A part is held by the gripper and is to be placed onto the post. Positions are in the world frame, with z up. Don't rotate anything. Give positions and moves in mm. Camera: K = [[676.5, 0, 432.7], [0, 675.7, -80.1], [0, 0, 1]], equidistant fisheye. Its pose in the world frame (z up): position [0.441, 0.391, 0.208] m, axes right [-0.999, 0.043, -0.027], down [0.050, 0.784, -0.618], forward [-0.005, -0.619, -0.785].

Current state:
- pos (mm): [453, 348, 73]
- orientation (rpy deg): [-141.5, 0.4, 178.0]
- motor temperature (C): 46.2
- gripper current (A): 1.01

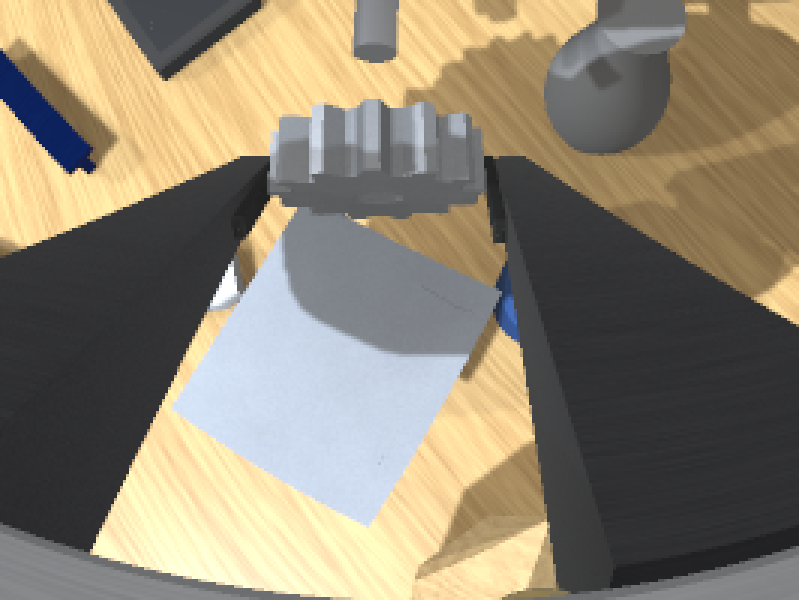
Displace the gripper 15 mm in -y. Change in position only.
[0, -15, 0]
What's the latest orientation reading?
[-141.5, 0.4, 178.0]
